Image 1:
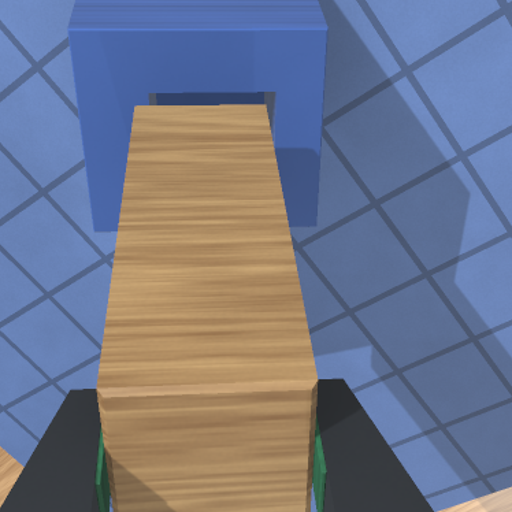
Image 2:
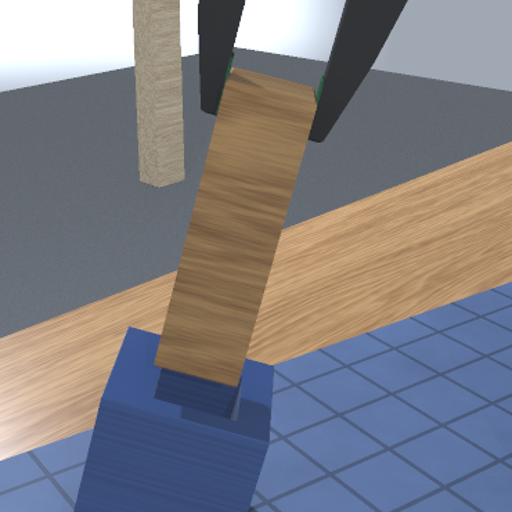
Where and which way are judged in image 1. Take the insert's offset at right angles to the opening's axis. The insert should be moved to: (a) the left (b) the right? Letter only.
b

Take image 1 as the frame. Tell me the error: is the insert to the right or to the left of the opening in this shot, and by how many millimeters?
To the left, 3 millimeters

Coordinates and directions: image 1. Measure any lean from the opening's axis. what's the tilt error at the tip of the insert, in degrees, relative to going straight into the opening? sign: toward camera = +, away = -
-3°

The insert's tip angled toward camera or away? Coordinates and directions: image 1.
away

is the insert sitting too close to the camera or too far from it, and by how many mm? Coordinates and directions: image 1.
too close to the camera, 2 mm
